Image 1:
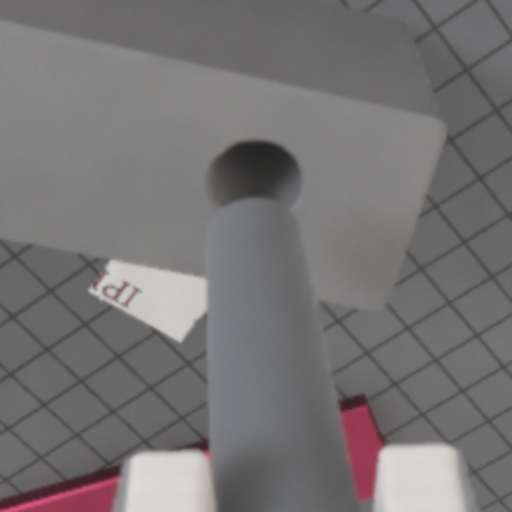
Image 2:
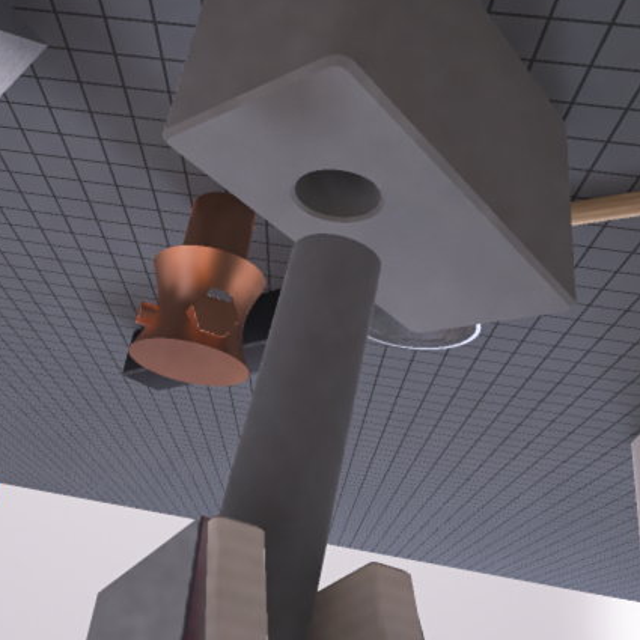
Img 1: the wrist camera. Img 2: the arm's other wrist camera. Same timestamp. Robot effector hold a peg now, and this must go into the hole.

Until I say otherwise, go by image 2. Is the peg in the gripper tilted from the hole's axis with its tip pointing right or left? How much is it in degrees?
right, 5°
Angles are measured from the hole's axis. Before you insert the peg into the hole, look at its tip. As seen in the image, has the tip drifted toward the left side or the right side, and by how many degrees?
The right side, 5 degrees
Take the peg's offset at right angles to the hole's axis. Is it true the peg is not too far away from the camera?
Yes
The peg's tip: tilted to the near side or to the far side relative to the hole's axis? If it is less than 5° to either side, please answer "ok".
ok
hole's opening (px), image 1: [256, 183]
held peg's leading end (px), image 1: [254, 241]
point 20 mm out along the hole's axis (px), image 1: [252, 261]
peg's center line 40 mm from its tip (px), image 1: [279, 462]
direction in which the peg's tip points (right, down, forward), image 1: [-0.11, -0.34, 0.94]
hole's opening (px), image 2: [336, 197]
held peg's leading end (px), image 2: [336, 259]
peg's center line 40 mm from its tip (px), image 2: [270, 536]
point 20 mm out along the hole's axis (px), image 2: [320, 310]
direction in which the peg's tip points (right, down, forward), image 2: [0.26, -0.81, 0.53]
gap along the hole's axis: 12 mm
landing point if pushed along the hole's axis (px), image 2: [345, 192]
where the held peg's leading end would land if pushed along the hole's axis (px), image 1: [255, 195]
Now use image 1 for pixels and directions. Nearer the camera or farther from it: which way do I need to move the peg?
Nearer the camera.
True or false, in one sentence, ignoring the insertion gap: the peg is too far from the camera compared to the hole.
True, it is too far from the camera.
